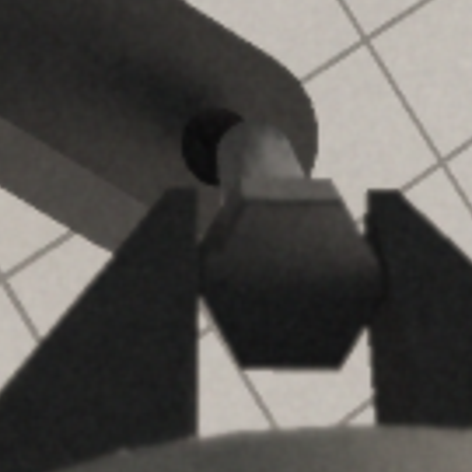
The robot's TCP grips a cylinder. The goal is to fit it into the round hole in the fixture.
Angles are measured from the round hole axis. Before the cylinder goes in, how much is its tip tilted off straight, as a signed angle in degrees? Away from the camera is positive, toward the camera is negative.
+20°
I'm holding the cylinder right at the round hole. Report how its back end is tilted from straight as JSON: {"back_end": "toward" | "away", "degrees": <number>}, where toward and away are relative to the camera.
{"back_end": "toward", "degrees": 20}
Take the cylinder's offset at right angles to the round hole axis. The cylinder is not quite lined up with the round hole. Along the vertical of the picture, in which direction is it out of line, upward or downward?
Downward
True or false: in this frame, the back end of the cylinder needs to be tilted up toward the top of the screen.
True
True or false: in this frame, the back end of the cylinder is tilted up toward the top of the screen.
False
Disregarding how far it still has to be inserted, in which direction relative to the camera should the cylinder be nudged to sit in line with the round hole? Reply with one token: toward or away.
toward
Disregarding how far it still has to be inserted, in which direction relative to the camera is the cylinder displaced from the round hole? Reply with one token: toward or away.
away
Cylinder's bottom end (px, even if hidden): (253, 155)
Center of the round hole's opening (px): (218, 147)
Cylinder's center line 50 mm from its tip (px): (274, 224)
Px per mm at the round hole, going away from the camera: 7.0
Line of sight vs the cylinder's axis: 8 degrees
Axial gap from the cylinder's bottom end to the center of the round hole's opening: 8.3 mm
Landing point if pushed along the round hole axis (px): (234, 161)
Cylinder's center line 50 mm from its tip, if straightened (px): (411, 103)
